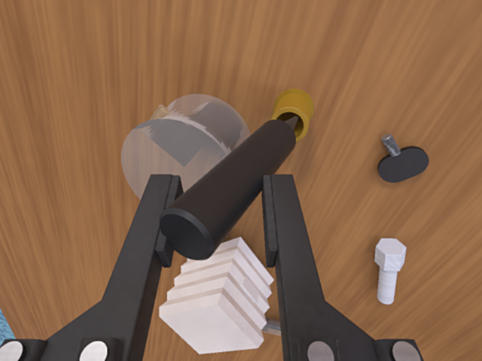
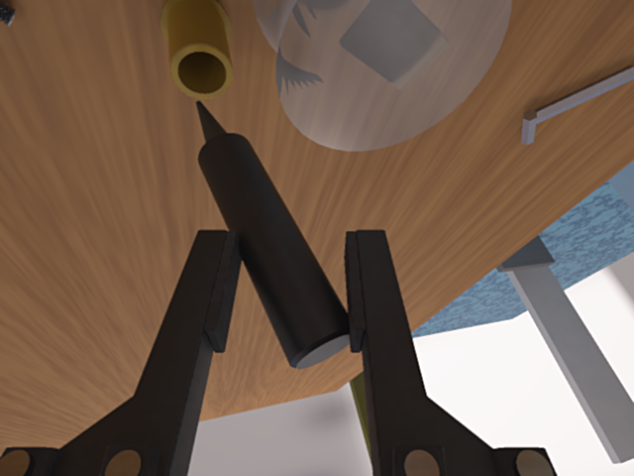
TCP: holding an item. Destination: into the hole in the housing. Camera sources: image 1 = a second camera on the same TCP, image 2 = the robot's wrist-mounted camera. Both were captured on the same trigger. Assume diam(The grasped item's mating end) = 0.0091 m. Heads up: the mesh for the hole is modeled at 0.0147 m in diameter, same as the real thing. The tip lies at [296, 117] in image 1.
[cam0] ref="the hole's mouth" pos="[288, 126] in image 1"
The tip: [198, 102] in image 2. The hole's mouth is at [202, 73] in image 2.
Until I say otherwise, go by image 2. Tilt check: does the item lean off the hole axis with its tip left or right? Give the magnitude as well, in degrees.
Left, 13°
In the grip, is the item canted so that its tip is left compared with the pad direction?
Yes
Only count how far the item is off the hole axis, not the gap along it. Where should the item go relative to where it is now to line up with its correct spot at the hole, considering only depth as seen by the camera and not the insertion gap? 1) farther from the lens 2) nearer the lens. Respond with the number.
2
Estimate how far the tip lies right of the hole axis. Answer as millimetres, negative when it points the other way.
-2.3
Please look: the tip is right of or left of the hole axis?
Left
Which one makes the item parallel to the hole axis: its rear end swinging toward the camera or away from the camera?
Away
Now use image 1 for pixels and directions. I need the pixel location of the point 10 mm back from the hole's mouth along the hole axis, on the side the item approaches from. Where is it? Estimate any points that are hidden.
[286, 133]
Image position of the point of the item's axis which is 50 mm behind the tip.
[251, 165]
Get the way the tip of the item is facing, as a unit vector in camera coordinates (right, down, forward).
[0.45, -0.49, 0.74]
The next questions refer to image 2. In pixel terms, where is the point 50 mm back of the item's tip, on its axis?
[257, 217]
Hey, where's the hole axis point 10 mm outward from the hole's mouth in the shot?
[205, 94]
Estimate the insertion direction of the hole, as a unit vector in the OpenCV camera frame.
[-0.23, -0.84, 0.50]
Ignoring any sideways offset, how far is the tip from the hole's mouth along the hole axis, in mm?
5.1 mm
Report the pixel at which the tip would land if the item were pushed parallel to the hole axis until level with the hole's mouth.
[197, 92]
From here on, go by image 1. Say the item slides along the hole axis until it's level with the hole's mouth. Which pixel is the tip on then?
[297, 114]
